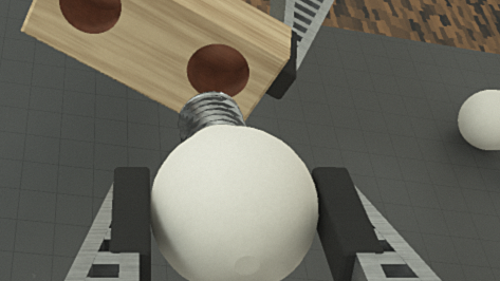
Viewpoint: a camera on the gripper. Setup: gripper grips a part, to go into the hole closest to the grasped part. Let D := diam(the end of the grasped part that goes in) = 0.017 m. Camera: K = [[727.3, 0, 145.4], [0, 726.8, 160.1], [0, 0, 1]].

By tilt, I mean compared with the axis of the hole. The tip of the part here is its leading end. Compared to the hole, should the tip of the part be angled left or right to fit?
Right.
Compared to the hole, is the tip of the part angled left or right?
Left.
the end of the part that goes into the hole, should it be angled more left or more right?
right
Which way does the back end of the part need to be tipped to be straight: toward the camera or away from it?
The back end needs to be tipped away from the camera.
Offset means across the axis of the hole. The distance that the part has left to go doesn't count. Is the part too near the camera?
Yes
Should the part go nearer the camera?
No
